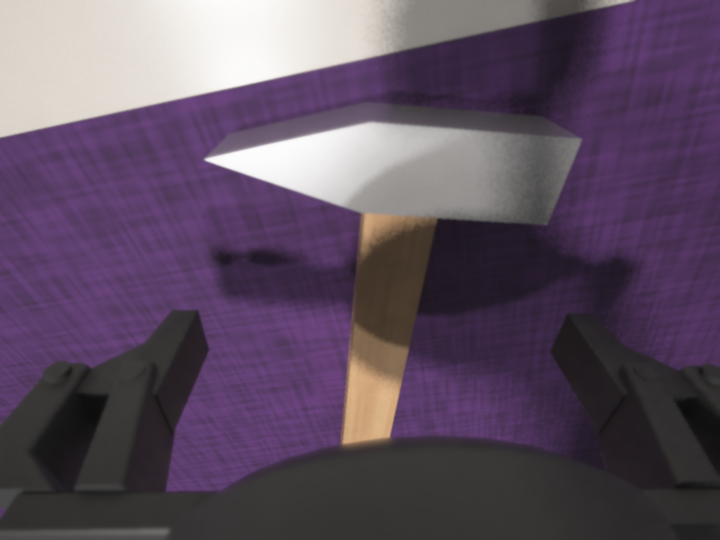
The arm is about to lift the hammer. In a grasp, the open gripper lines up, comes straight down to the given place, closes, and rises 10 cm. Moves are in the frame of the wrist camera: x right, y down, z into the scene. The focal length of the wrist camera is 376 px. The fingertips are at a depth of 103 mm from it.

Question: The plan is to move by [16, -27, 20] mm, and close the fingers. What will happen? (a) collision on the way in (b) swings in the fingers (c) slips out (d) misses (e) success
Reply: e

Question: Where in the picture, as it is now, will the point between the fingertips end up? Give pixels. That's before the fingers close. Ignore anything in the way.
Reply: [428, 240]

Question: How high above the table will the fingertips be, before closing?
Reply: 8 mm
